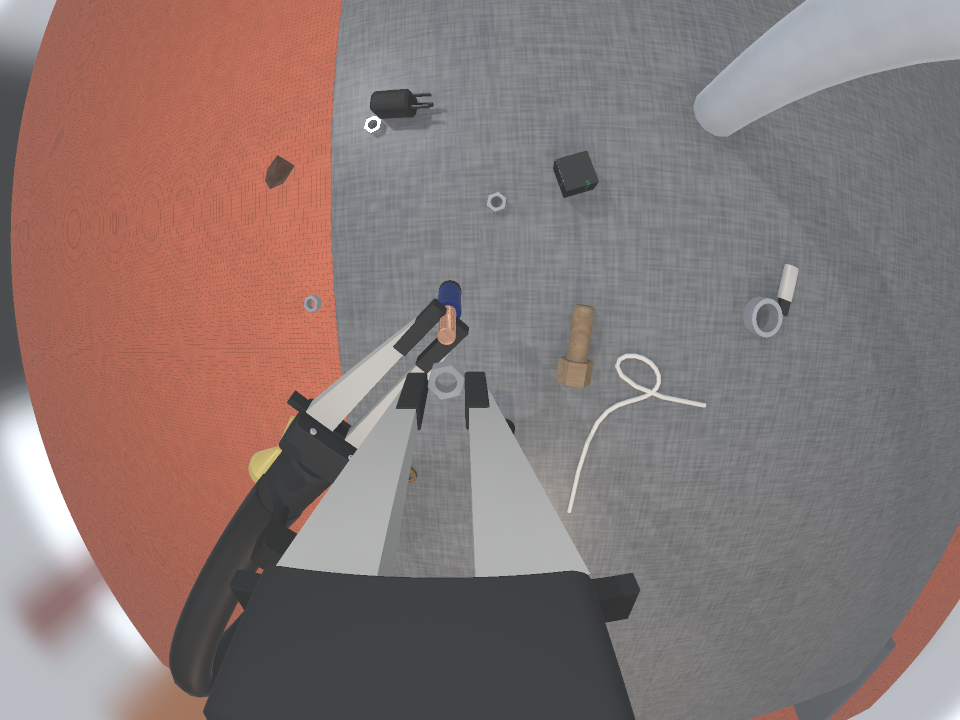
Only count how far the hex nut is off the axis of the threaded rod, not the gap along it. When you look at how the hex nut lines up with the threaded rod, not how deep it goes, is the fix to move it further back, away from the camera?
No
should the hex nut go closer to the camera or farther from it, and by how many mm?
closer to the camera, 13 mm
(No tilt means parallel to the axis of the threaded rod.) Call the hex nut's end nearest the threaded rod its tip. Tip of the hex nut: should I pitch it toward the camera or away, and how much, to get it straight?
Toward, 6°
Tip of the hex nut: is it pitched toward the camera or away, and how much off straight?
Away, 6°
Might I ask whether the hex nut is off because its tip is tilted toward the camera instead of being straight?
No
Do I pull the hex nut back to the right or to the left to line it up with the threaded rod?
left
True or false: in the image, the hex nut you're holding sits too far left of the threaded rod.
False
